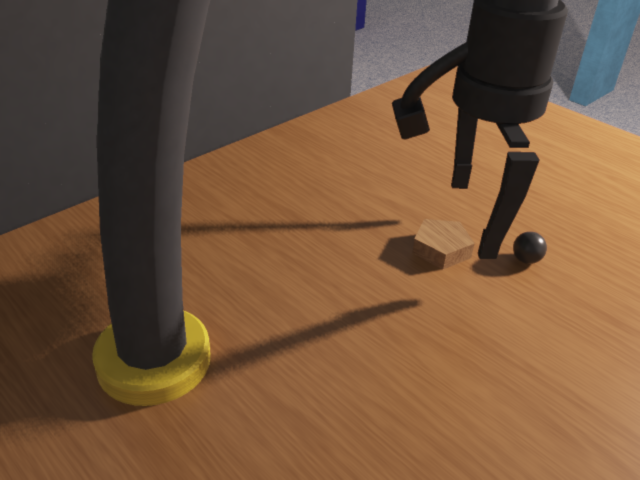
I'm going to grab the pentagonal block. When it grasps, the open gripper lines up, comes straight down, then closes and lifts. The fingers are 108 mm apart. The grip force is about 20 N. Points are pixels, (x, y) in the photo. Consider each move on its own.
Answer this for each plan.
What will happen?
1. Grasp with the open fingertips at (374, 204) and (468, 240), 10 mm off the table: A finger hits the pentagonal block on the way in.
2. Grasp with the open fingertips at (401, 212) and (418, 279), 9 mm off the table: It slips out as the fingers close.
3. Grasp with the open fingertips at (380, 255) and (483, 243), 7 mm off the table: It's held firmly, and lifts cleanly.
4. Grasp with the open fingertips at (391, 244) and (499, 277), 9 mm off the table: It's held firmly, and lifts cleanly.
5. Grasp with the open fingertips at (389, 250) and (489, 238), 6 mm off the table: It's held firmly, and lifts cleanly.
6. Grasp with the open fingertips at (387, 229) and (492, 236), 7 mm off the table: It's held firmly, and lifts cleanly.
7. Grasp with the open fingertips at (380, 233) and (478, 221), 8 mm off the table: It slips out as the fingers close.
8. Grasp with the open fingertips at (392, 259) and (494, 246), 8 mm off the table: It's held firmly, and lifts cleanly.
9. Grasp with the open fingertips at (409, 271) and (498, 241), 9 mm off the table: It's held firmly, and lifts cleanly.
